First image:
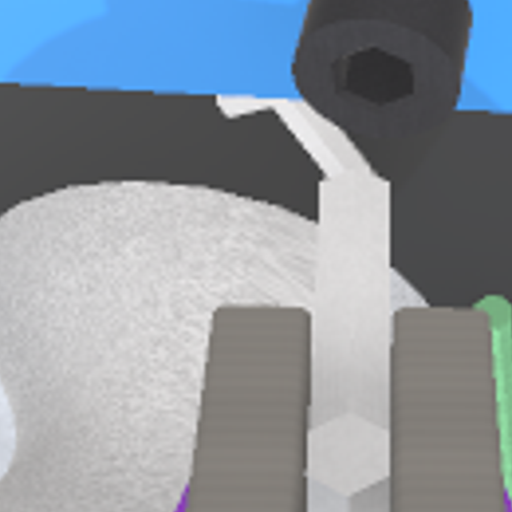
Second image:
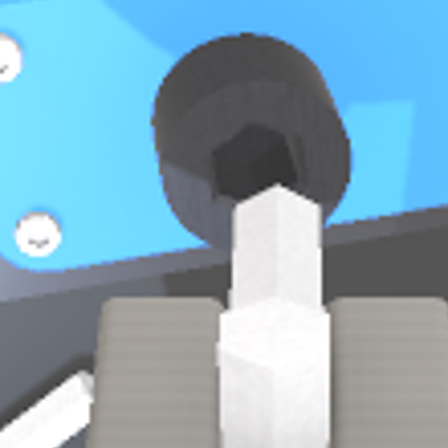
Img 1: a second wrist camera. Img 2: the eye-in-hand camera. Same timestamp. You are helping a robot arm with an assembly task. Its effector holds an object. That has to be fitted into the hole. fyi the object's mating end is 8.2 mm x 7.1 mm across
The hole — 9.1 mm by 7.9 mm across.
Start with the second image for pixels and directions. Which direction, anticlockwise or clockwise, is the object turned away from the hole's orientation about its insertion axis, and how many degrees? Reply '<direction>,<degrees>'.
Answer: clockwise,6
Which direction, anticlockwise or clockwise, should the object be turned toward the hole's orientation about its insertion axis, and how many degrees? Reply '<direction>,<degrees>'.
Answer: anticlockwise,6
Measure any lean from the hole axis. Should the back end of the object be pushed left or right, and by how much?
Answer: Right, 9°
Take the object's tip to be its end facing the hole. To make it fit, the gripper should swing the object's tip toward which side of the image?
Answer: Left
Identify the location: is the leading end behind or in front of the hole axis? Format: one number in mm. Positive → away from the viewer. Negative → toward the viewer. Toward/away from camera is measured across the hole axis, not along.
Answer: -2.0
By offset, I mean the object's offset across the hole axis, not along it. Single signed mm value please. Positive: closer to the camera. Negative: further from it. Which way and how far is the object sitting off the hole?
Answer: 2.0
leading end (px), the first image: (355, 191)
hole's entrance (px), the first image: (375, 81)
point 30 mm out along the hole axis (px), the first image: (323, 310)
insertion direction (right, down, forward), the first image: [0.15, -0.75, 0.64]
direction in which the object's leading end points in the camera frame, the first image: [0.00, -0.75, 0.66]
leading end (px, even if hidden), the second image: (277, 223)
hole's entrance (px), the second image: (257, 169)
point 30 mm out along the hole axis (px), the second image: (311, 348)
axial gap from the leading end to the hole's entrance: 13.7 mm
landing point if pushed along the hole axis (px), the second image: (255, 151)
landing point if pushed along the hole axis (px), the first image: (377, 94)
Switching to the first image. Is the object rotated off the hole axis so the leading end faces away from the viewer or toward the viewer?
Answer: away
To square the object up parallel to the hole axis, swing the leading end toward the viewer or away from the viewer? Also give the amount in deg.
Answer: 2 deg toward
